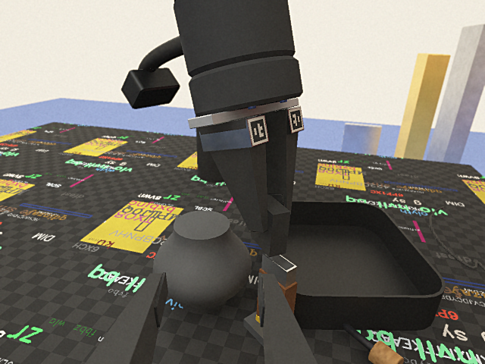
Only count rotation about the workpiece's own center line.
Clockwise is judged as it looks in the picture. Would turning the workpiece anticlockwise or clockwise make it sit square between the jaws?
Anticlockwise
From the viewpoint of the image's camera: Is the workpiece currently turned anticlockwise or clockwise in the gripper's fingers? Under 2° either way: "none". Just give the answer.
Clockwise
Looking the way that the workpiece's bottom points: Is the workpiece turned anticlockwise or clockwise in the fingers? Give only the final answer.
Clockwise
